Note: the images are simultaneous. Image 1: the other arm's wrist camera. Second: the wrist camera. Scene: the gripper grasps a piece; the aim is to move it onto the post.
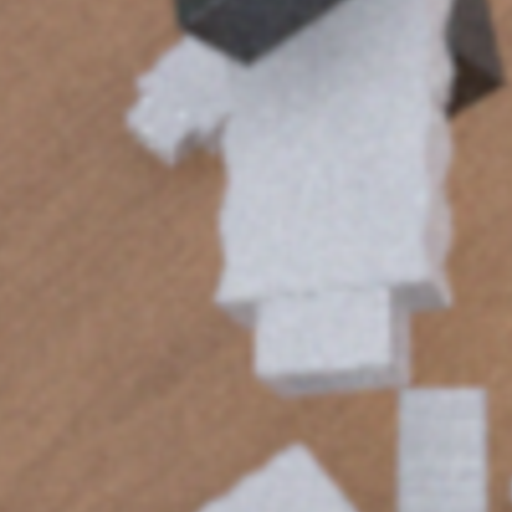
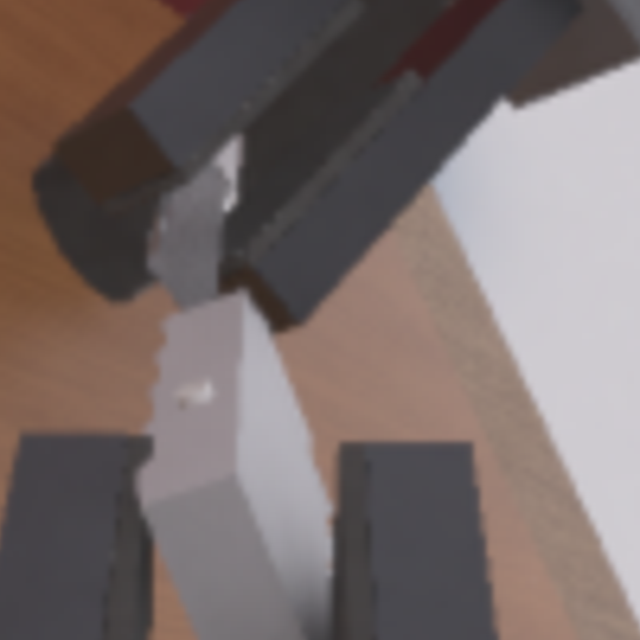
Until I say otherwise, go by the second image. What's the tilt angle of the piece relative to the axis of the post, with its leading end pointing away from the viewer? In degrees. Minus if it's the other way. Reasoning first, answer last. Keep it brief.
If it were straight, the piece would be seen about 20° from end-on
It's seen about 20° from end-on
Its back end leans 20 - 20 = 0°
Answer: 0
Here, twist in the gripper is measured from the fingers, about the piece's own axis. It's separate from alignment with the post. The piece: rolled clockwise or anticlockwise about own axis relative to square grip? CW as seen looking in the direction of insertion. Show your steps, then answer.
Across its leading end, its midline runs from (214, 397) to (284, 372)
Square in the fingers, that would run from (212, 383) to (287, 385)
So it's rolled about 22° anticlockwise
Answer: anticlockwise
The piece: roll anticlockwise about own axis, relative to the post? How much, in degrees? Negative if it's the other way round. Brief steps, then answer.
Across its leading end, its midline runs from (214, 397) to (284, 372)
Matched to the post, that would run from (219, 405) to (279, 363)
So it's rolled about 16° clockwise
Answer: -16
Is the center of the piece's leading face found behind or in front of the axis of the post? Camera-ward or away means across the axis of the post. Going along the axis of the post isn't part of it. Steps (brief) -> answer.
The second image: leading end at (249, 384), post at (180, 291)
The first image: leading end at (332, 381), post at (442, 391)
Let g be the gap along the axis, d the offset away from the second image's camera, and s the offset to the right in the second image
s ≈ 8.9 mm
In the second image it looks 9.3 mm out along the axis: 0.3 g + 0.95 d - 0.06 s = 9.3
In the first image it looks 1.2 mm out along the axis: 0.95 g - 0.21 d + 0.23 s = 1.2
Solving: g = 1.3 mm, d = 9.9 mm
Answer: behind
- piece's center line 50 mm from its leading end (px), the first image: (340, 15)
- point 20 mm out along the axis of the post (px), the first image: (442, 239)
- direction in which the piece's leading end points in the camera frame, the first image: [0.00, 0.96, -0.27]
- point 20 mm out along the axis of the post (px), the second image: (171, 349)
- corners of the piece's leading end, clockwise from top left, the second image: (187, 331), (258, 306), (310, 437), (241, 461)
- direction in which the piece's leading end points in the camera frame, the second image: [0.02, -0.32, 0.95]
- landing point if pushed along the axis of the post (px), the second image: (249, 380)
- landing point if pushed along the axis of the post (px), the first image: (332, 392)
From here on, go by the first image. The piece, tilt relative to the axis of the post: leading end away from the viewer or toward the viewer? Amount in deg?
0 degrees
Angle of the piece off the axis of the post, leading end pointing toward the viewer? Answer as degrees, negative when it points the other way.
0
